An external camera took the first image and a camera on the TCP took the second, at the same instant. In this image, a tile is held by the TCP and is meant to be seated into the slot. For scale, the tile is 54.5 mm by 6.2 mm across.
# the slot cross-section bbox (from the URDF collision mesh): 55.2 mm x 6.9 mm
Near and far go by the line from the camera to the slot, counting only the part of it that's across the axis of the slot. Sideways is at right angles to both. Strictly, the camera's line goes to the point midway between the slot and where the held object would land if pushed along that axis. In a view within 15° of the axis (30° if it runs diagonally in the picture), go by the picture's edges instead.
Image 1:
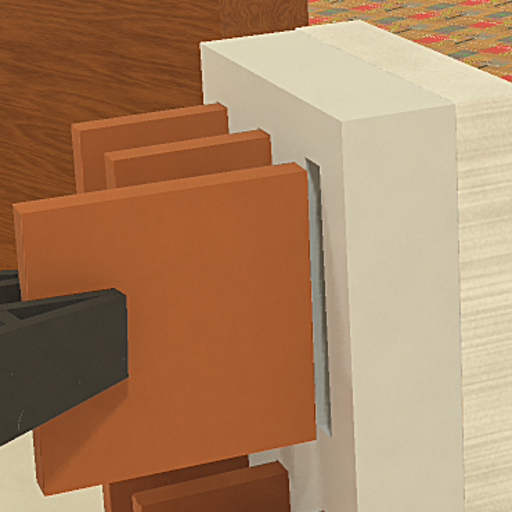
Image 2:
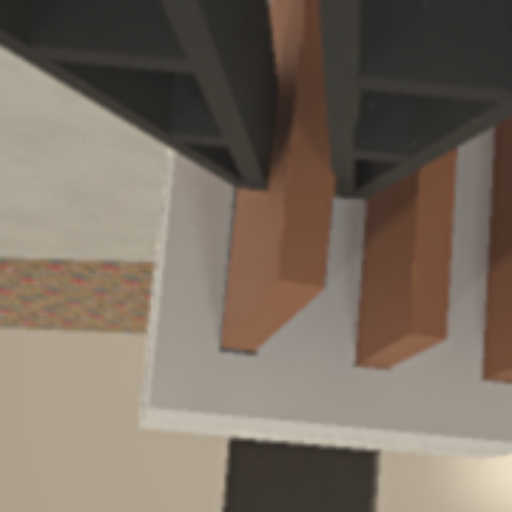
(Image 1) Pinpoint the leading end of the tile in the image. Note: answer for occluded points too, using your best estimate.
[306, 302]

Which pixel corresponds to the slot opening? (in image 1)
[318, 300]

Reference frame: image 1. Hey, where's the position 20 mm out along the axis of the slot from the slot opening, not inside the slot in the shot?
[220, 319]

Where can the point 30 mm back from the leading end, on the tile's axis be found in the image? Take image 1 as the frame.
[155, 330]

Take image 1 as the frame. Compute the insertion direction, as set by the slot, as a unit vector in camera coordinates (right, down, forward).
[0.92, -0.15, 0.35]

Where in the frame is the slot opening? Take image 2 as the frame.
[251, 204]

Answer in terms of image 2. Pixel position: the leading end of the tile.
[253, 200]

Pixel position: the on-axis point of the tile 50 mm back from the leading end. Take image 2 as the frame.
[315, 89]

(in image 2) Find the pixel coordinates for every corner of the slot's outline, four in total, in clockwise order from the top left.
[245, 59], [282, 65], [257, 356], [218, 351]

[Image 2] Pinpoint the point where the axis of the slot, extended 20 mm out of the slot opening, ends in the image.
[269, 168]

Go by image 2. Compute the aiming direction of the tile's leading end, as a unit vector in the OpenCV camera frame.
[-0.26, 0.13, 0.96]

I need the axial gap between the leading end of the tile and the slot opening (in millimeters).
3 mm

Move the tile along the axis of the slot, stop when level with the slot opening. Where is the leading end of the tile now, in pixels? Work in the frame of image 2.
[251, 204]

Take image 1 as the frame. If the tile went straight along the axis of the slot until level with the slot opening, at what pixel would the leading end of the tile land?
[318, 300]

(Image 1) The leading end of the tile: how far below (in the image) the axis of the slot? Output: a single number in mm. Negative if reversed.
0

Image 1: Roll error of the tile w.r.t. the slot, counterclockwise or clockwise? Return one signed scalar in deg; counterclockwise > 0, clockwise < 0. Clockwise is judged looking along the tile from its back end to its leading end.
-1

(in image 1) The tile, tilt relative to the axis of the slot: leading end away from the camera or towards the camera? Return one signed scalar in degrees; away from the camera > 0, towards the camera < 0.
-1

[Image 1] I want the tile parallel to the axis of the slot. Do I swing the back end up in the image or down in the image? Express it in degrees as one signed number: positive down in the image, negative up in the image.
1

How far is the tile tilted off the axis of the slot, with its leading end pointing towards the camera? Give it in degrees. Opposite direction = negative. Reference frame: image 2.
0

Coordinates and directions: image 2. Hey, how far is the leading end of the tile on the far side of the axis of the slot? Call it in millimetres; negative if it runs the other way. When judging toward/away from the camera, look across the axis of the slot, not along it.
0

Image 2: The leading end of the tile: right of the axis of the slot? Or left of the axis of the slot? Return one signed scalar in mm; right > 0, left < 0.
0
